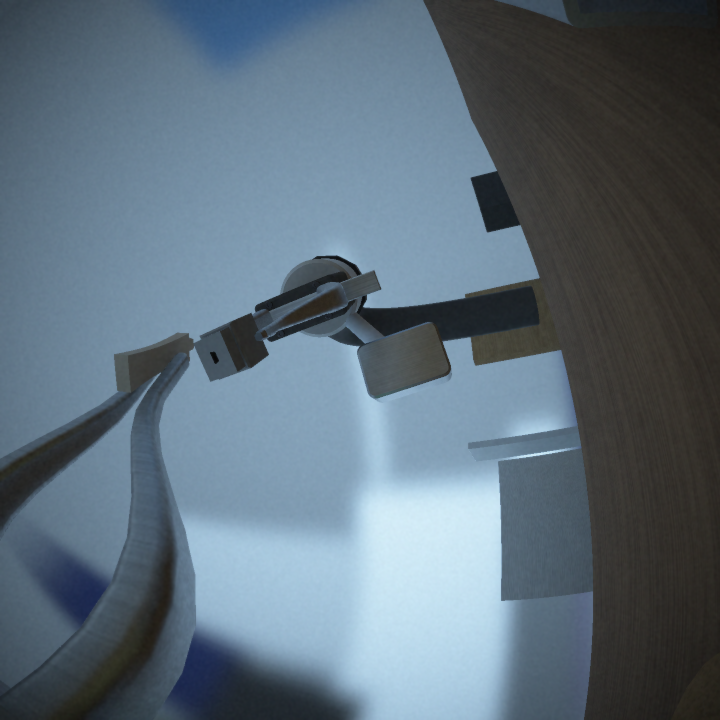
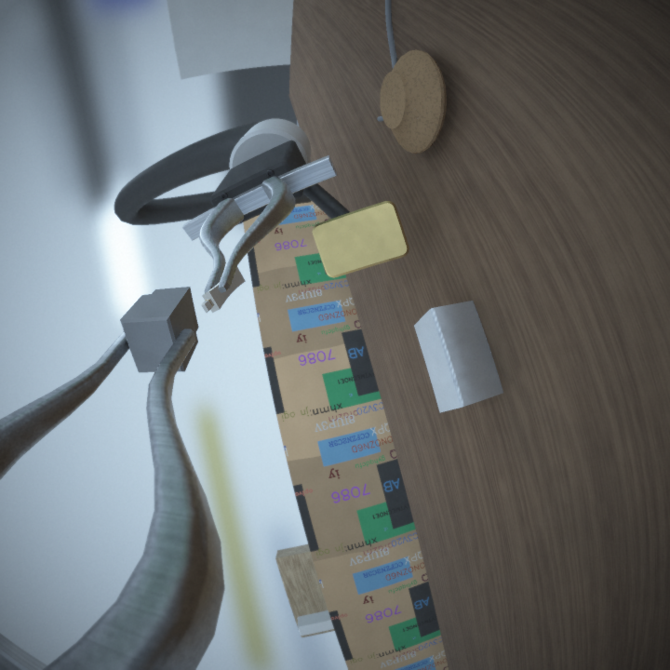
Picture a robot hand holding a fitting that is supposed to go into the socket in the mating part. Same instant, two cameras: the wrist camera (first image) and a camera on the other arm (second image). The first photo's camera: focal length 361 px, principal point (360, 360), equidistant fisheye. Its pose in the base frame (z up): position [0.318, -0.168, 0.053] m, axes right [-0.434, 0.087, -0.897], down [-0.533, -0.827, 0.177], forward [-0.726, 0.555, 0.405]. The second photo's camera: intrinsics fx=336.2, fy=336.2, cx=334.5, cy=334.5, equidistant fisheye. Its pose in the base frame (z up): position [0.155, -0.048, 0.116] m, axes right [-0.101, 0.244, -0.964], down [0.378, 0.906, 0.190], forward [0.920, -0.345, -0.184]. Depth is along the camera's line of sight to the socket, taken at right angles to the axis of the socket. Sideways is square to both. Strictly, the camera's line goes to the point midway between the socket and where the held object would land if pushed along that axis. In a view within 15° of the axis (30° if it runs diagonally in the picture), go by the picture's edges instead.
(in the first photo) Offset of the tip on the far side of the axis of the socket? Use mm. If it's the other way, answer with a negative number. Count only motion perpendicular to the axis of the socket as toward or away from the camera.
-5.4
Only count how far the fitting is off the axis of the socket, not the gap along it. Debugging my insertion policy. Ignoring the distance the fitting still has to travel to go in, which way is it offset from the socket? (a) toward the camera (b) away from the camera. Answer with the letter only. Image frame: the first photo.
a
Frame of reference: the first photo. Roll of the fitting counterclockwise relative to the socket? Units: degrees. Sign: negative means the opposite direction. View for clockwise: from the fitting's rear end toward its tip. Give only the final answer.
-25
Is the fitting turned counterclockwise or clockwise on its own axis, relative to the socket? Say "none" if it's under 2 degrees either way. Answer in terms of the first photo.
clockwise
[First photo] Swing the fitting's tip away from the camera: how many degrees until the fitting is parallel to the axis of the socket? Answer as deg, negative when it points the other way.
-11
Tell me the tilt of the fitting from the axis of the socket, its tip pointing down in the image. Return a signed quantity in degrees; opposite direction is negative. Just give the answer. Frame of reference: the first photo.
+1
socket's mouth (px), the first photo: (214, 357)
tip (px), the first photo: (191, 343)
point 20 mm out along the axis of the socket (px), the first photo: (181, 376)
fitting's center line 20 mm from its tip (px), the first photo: (158, 357)
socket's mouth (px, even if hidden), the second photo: (176, 308)
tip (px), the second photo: (205, 308)
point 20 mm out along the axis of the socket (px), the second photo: (193, 285)
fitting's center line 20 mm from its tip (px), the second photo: (224, 288)
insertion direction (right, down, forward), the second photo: [0.08, 0.52, -0.85]
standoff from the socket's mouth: 15.0 mm
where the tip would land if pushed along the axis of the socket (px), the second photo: (194, 328)
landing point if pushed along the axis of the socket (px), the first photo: (216, 332)
